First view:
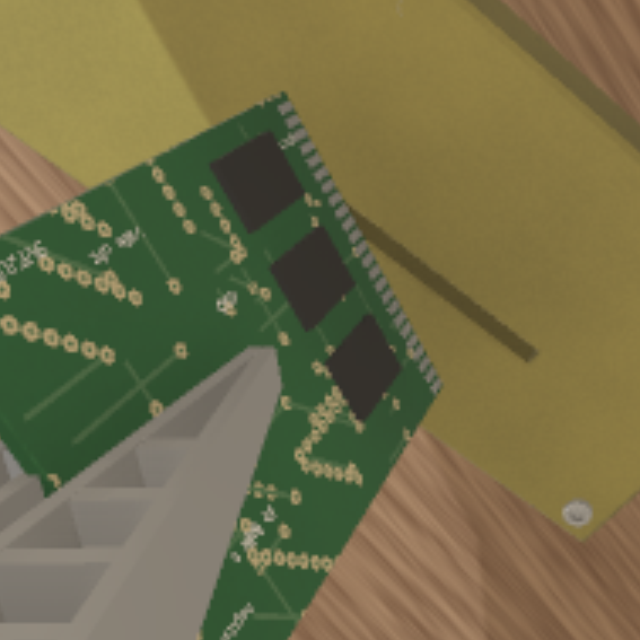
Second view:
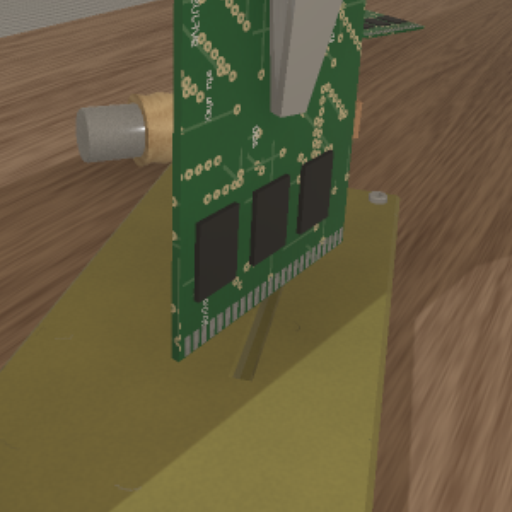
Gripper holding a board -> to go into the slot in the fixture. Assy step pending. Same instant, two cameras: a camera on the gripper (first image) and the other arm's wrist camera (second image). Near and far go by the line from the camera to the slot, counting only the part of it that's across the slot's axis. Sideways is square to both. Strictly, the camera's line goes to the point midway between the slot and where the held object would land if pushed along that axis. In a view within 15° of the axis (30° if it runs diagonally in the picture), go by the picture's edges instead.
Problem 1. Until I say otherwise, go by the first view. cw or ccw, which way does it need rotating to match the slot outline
ccw

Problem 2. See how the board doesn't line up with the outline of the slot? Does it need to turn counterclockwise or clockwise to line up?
counterclockwise

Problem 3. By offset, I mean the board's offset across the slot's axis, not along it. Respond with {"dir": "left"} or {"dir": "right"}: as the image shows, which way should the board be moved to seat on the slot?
{"dir": "right"}

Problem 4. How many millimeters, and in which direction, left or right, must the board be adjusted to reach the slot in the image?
5.2 mm, right

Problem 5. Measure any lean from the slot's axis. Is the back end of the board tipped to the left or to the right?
left

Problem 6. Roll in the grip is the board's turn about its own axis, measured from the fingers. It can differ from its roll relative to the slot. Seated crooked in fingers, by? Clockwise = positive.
-19°

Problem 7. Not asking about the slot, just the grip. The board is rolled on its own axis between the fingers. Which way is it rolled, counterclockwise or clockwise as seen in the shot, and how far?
Counterclockwise, 19°

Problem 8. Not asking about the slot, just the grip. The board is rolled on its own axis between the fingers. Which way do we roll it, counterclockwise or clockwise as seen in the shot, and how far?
Clockwise, 19°
